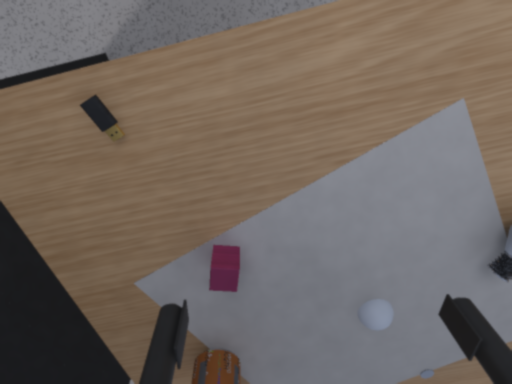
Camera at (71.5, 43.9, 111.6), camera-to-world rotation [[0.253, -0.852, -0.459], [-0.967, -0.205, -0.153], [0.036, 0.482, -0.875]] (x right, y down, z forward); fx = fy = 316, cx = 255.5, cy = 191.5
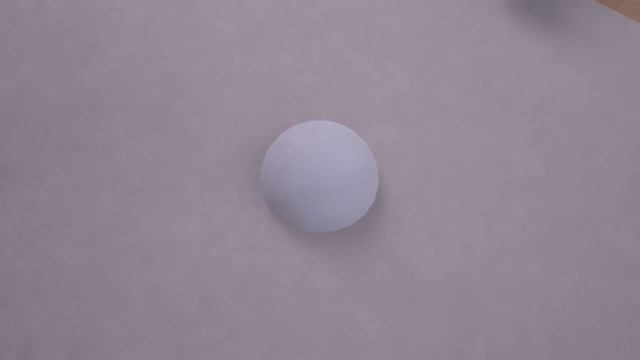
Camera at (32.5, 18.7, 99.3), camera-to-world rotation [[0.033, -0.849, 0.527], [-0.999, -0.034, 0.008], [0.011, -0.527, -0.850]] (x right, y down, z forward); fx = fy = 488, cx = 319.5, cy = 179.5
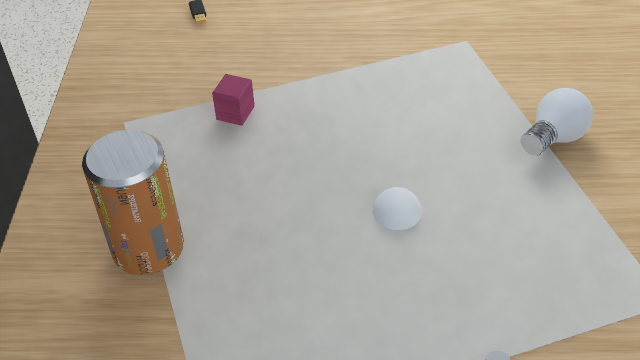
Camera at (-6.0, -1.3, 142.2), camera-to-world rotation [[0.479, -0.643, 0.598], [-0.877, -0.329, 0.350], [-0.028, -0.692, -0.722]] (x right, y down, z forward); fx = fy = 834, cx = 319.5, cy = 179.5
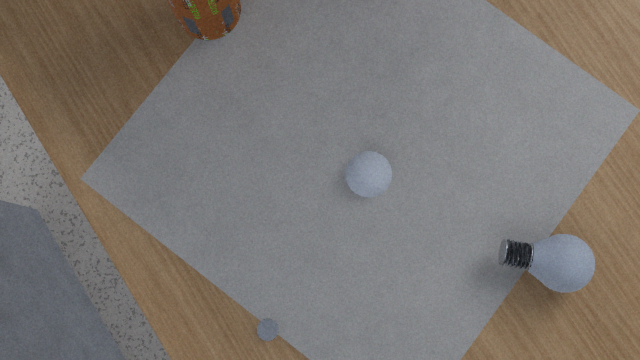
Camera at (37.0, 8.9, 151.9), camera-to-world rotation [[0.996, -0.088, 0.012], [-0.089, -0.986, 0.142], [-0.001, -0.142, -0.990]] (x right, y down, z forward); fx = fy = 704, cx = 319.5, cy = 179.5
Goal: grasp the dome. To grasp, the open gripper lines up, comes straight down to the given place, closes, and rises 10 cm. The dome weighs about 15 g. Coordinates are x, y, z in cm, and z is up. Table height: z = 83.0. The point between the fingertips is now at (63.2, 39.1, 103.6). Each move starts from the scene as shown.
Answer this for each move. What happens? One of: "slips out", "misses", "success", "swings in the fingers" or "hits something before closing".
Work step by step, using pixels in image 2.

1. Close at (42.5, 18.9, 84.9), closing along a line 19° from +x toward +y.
Open fingertips: (287, 63) and (363, 274)
Their height above the table: 1.9 cm
Way in: clear.
The fingers overlap it by 0.4 cm from their tips.
They meet a corner or a slope.
That's too steep for friction to hold.
Answer: slips out

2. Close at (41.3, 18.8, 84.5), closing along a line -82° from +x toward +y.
Open fingertips: (186, 202) and (452, 178)
Their height above the table: 1.5 cm
Way in: clear.
The fingers overlap it by 0.6 cm from their tips.
They meet a corner or a slope.
That's too steep for friction to hold.
Answer: slips out
